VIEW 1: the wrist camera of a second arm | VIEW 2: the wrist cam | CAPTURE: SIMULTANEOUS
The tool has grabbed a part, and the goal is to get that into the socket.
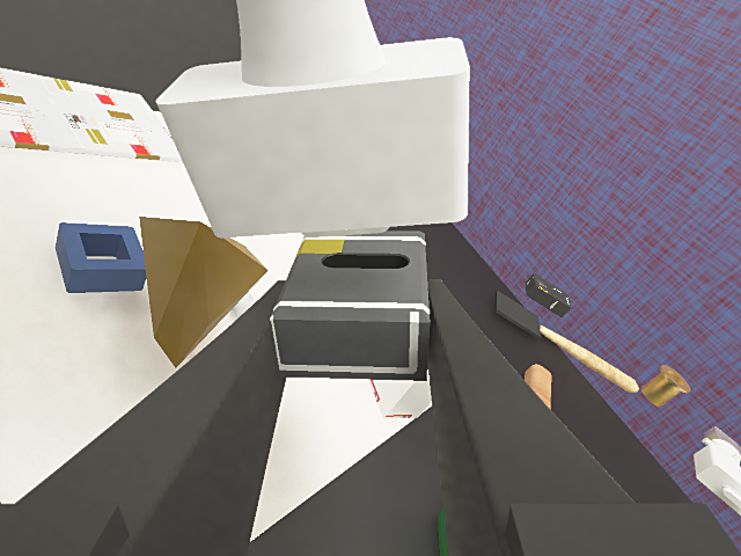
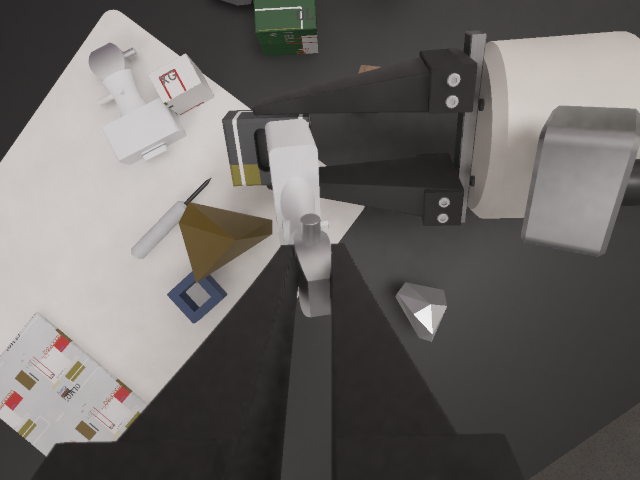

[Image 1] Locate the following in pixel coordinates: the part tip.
(345, 228)

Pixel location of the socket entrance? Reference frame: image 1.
(365, 260)

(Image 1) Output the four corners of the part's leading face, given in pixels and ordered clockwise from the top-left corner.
(304, 225), (389, 219), (388, 232), (301, 238)

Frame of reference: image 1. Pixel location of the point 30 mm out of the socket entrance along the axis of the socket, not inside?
(360, 133)

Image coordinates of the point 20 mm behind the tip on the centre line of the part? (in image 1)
(326, 133)

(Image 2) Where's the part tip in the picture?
(289, 167)

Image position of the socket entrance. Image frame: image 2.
(263, 151)

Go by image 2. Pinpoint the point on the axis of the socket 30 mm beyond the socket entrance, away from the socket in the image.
(253, 177)

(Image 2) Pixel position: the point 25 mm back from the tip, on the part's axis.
(296, 196)

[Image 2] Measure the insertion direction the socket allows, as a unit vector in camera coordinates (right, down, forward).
[0.00, -0.53, 0.85]

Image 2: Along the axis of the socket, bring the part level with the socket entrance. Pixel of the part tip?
(291, 155)

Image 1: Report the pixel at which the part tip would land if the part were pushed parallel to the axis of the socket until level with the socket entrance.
(349, 290)

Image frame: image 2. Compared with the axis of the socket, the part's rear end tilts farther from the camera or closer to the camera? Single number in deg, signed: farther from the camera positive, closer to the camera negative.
1

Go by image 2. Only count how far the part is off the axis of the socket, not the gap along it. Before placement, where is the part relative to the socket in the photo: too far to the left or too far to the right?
It's too far to the right.

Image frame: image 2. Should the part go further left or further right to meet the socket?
left

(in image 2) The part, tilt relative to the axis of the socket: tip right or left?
Left

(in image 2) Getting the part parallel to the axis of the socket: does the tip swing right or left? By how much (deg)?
11° right
